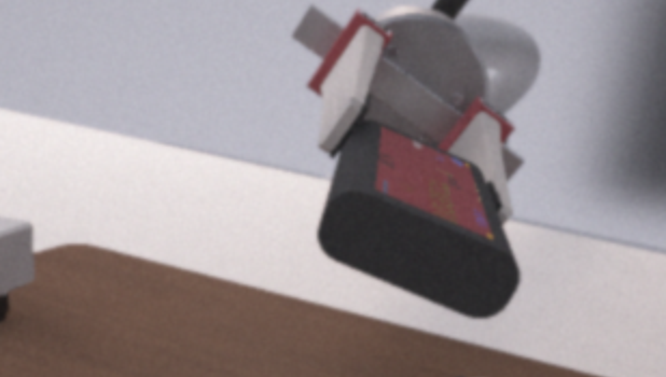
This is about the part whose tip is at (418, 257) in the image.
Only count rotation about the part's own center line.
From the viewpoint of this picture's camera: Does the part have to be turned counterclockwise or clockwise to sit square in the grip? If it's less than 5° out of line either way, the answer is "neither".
Clockwise
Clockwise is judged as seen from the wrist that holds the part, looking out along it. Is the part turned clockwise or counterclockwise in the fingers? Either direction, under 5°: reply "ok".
Clockwise
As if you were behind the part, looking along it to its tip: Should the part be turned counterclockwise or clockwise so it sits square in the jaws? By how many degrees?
Counterclockwise, 12°
